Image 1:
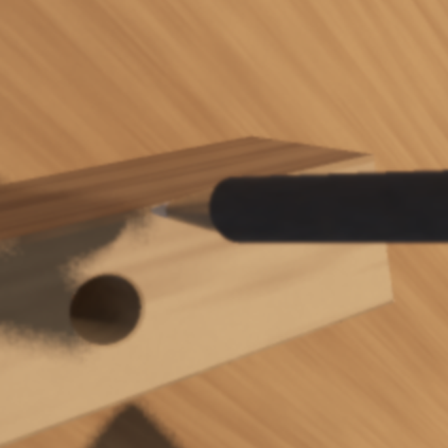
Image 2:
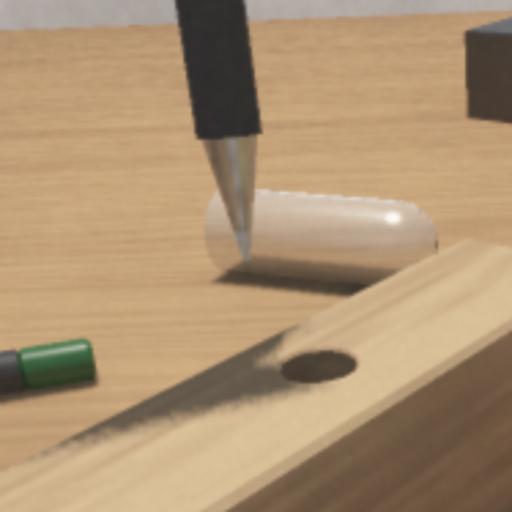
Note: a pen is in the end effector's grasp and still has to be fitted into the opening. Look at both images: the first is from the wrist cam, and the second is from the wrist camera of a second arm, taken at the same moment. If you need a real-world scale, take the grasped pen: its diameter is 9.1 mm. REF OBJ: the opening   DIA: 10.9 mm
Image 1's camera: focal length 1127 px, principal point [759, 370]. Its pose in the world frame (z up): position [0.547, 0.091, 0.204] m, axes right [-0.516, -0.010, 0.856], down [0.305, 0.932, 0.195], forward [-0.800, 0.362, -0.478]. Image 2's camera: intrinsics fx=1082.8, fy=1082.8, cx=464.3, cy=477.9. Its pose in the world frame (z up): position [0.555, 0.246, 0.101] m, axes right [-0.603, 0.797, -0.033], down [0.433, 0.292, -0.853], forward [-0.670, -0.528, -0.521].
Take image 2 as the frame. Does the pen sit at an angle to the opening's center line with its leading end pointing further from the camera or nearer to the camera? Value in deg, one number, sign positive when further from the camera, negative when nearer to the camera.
-9
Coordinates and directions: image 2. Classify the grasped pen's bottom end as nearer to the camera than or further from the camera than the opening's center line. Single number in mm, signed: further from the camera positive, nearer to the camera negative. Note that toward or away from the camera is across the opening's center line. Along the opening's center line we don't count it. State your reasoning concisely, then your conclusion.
Image 2: leading end at [247, 260], opening at [318, 364]
Image 1: leading end at [154, 211], opening at [108, 310]
Let g be the gap along the axis, d the offset away from image 2's camera, and s the offset to the right in image 2
s ≈ -8.1 mm
In image 2 it looks 15.9 mm out along the axis: 0.91 g + 0.42 d + 0.01 s = 15.9
In image 1 it looks -15.4 mm across the axis (down is positive): -0.98 d + 0.18 s = -15.4
Solving: g = 11.0 mm, d = 14.2 mm
Answer: 14.2
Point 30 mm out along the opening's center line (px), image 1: [233, 347]
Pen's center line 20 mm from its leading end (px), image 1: [251, 209]
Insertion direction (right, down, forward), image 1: [-0.86, -0.19, 0.48]
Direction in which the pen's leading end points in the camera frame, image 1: [-0.90, -0.05, 0.43]
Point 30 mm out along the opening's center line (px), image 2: [293, 147]
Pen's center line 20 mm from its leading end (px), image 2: [226, 115]
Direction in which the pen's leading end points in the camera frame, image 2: [0.07, 0.92, 0.38]
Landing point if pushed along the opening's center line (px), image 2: [257, 330]
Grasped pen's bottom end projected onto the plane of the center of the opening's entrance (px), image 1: [109, 201]
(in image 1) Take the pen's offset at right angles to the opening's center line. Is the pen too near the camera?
Yes
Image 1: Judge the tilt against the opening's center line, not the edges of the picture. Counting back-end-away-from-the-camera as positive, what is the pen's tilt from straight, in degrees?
2 degrees
